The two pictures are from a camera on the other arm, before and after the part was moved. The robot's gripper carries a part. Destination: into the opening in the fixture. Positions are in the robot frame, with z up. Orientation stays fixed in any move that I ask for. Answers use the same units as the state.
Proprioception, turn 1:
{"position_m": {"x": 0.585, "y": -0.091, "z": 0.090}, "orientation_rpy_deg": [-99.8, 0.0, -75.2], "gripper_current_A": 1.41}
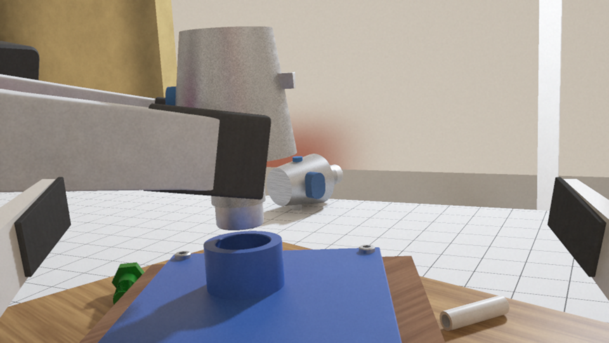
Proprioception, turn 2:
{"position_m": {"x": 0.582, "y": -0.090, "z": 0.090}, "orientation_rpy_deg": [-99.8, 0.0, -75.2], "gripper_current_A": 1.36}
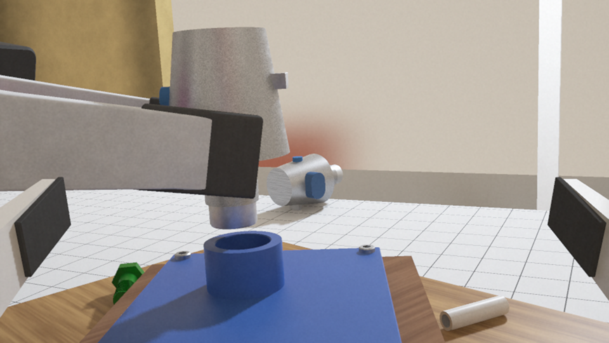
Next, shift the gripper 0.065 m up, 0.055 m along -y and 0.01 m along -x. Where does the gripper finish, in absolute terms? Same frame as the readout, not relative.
{"x": 0.572, "y": -0.145, "z": 0.155}

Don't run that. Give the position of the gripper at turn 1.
{"x": 0.585, "y": -0.091, "z": 0.090}
